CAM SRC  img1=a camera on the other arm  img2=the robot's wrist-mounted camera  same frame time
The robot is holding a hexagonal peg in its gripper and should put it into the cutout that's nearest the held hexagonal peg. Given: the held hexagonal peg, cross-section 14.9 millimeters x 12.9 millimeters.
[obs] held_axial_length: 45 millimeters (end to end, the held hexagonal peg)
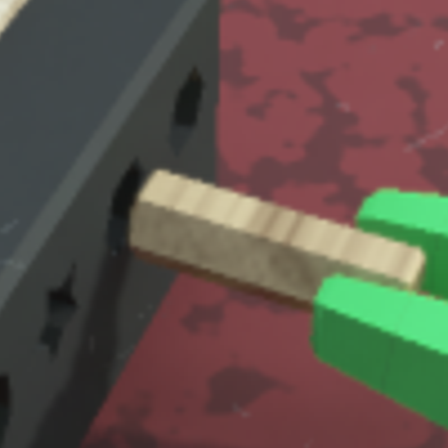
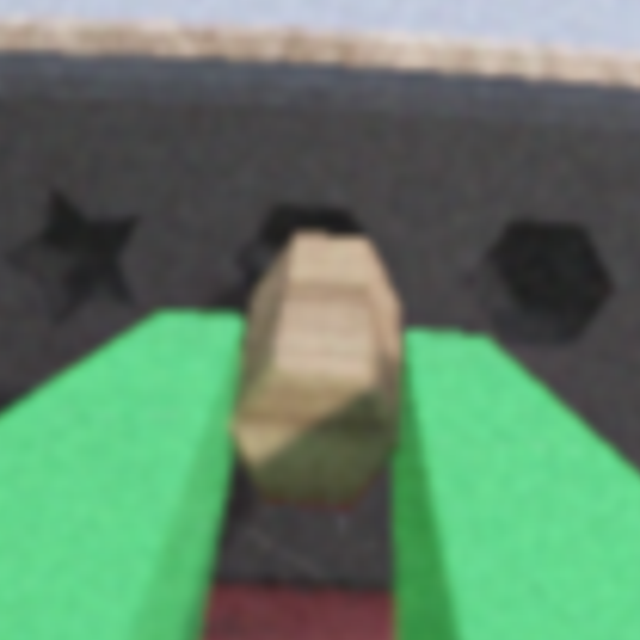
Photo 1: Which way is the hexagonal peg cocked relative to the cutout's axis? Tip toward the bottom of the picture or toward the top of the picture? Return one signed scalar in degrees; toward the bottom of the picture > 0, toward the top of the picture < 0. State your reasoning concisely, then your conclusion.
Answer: Tip at [143, 213]
30 mm back along its center line: [321, 268]
If it were straight, that would be at [322, 264]
The difference has a component of 4.3 px toward the bottom of the picture
At about 6.5 px/mm, that's 4.3 / 6.5 = 0.7 mm
Its rear end leans asin(0.7 / 30) = 1° that way, so its tip points toward the top of the picture
=> -1
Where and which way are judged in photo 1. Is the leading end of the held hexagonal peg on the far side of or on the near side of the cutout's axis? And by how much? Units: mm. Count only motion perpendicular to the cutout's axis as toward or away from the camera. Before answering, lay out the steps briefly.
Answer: Photo 1: tip at [143, 213], cutout at [125, 207]
Photo 2: tip at [326, 296], cutout at [308, 269]
Let g be the gap along the axis, d the offset away from photo 1's camera, and s the offset downward in photo 1
s ≈ 0.1 mm
In photo 1 it looks 2.9 mm out along the axis: 0.95 g + 0.3 d = 2.9
In photo 2 it looks 2.1 mm across the axis (right is positive): 0.72 d - 0.7 s = 2.1
Solving: g = 2.1 mm, d = 3.0 mm
=> far side, 3.0 mm
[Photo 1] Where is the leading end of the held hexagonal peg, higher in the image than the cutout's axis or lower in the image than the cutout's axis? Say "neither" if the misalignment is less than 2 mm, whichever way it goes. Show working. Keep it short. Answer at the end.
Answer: Tip at [143, 213], cutout at [125, 207]
Gap along the axis ≈ 2.0 mm
Pushed straight in, it lands at [131, 209]
Its miss has a component of 0.7 px toward the bottom of the picture
Scale that way ≈ 6.36 px/mm
Offset = 0.7 / 6.36 = 0.1 mm
=> neither
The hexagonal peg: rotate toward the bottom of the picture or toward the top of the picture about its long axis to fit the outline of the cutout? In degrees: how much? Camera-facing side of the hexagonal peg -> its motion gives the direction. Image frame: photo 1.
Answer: down, 2°
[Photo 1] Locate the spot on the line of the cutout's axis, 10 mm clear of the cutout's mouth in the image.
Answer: [184, 224]
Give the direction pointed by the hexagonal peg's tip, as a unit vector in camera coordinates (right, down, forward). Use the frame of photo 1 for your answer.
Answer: [-0.93, -0.28, 0.23]
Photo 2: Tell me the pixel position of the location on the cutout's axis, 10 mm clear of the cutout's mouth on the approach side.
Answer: [306, 292]
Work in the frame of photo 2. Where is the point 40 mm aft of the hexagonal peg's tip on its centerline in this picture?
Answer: [316, 418]
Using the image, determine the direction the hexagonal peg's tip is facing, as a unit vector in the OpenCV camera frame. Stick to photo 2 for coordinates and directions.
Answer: [-0.07, -0.42, 0.91]
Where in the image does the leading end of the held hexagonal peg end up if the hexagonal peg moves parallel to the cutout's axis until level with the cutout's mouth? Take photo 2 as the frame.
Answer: [326, 291]
